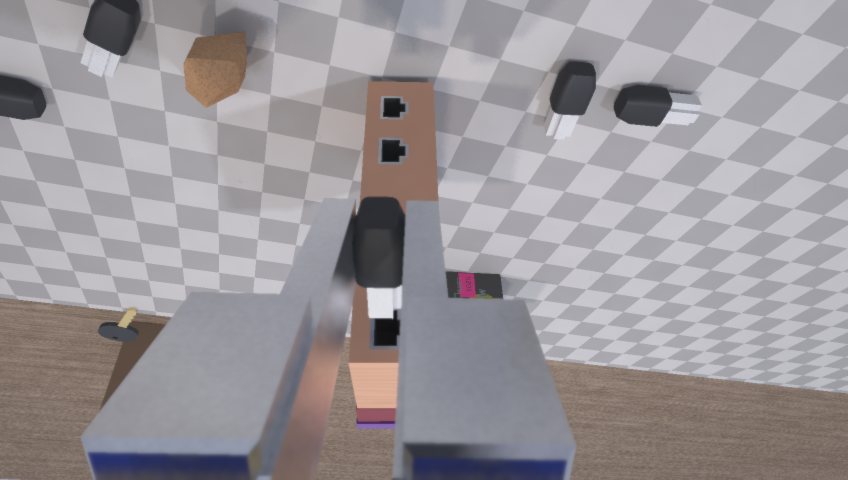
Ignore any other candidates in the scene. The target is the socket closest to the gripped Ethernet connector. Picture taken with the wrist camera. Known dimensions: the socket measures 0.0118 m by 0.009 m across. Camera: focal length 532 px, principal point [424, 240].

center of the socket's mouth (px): [385, 327]
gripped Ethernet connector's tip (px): [382, 301]
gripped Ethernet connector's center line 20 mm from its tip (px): [380, 254]
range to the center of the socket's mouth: 16.1 cm
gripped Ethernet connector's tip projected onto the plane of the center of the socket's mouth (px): [383, 320]
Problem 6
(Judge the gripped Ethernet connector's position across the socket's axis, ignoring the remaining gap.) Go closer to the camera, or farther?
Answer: Closer.
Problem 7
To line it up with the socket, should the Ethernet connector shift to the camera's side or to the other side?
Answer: the camera's side
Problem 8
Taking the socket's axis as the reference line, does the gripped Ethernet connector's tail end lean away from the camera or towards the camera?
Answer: away
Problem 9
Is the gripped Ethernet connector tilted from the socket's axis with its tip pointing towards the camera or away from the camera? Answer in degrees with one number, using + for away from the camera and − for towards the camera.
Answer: -7.9
